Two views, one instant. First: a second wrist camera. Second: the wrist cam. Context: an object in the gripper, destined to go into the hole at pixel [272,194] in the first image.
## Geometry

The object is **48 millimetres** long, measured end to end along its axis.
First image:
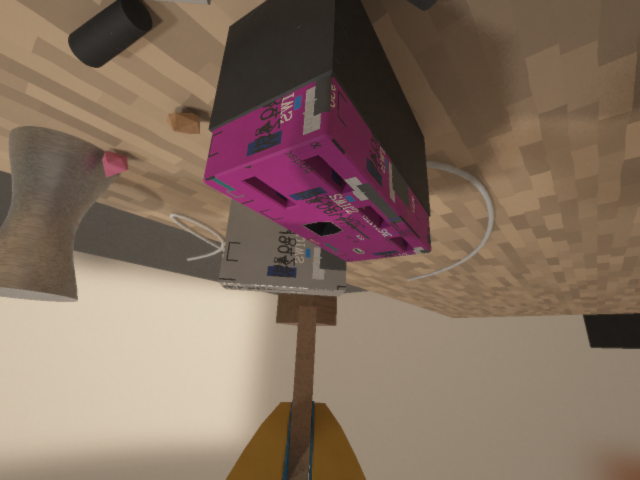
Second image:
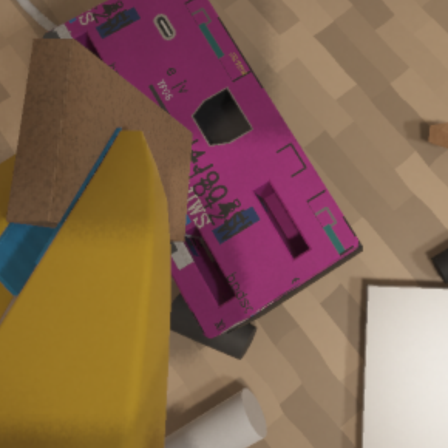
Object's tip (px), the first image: (308, 311)
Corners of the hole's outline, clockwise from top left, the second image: (252, 190), (268, 180), (309, 248), (293, 259)
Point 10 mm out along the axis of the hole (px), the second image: (275, 216)
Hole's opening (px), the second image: (280, 219)
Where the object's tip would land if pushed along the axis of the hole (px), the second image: (228, 208)
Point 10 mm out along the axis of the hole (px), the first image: (269, 218)
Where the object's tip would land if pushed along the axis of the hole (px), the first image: (315, 200)
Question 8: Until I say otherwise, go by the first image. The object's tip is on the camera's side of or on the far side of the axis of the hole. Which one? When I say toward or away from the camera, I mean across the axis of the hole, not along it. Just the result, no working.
Far side
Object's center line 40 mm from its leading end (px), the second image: (76, 142)
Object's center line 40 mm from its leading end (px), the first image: (301, 441)
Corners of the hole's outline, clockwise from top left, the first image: (242, 181), (254, 177), (297, 206), (286, 208)
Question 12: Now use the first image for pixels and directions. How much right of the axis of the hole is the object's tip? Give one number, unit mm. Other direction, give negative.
17.2
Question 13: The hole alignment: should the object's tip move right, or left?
Left
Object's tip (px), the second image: (176, 186)
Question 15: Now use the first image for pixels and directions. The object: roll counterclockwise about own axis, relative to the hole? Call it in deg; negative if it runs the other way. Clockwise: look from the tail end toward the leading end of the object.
-32.6
